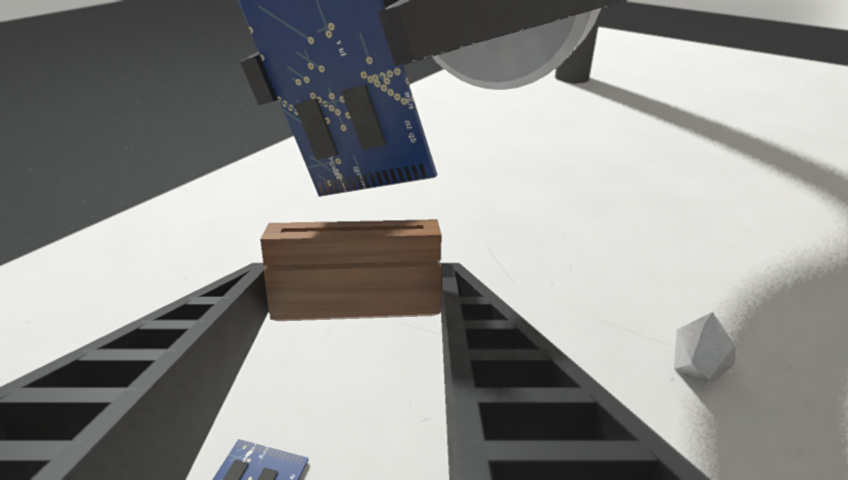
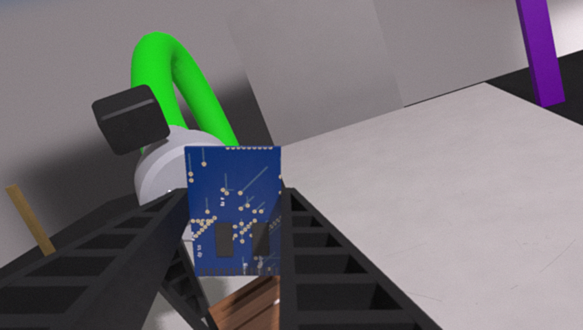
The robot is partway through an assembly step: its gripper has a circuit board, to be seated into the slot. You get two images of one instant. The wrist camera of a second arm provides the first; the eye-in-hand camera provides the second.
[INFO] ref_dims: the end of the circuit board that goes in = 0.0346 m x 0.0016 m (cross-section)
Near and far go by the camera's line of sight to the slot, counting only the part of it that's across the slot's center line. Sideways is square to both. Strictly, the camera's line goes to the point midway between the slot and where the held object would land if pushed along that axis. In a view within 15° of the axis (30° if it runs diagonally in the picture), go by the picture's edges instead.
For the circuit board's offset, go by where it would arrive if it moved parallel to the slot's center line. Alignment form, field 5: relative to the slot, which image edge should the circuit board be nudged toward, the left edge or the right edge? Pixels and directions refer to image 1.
Left edge
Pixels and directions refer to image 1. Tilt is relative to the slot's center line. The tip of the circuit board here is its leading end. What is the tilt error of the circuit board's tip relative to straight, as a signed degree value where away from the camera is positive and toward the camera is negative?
-2°
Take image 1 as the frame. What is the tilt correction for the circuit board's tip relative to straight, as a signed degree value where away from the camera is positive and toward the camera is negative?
+2°
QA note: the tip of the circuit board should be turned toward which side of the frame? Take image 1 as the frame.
Left
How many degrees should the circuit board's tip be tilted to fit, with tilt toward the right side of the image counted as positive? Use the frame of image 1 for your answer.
-18°
